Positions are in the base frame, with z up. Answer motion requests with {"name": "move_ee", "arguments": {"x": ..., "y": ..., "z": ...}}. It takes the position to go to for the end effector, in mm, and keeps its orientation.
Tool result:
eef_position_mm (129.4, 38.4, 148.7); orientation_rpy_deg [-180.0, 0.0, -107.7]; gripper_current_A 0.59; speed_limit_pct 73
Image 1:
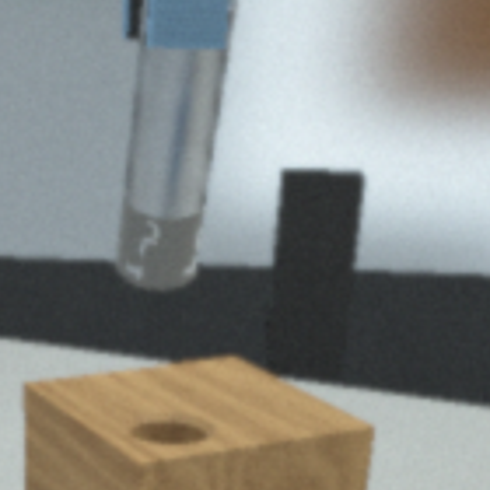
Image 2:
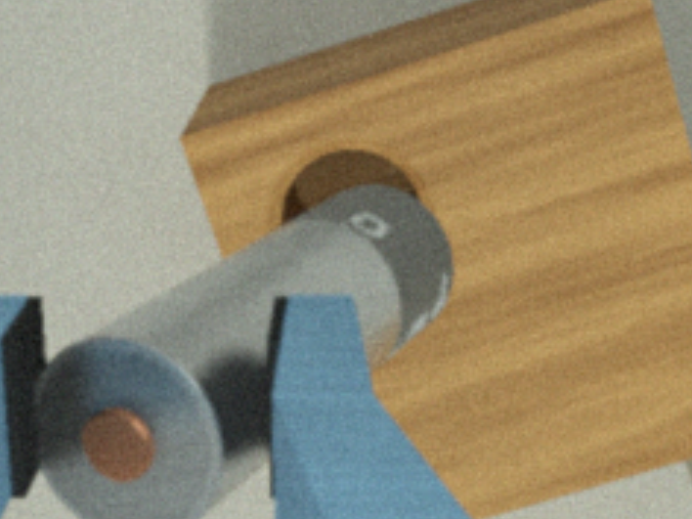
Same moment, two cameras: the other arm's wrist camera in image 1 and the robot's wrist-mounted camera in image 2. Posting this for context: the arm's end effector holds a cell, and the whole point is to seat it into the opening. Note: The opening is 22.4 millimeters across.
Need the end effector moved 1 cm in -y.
{"name": "move_ee", "arguments": {"x": 129.4, "y": 28.4, "z": 148.7}}
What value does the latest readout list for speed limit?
73%
